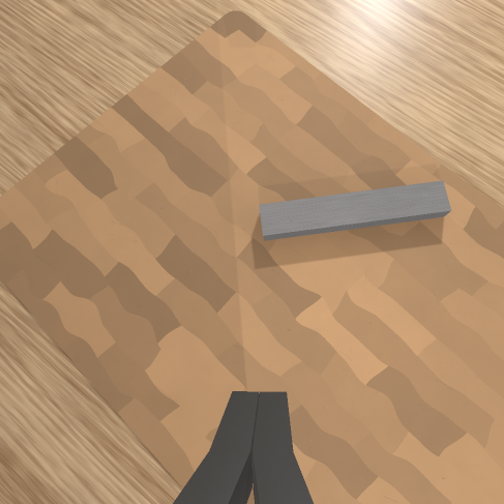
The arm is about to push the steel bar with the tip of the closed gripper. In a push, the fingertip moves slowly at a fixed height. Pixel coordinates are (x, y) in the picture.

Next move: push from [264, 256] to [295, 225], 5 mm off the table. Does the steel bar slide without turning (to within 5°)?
No.
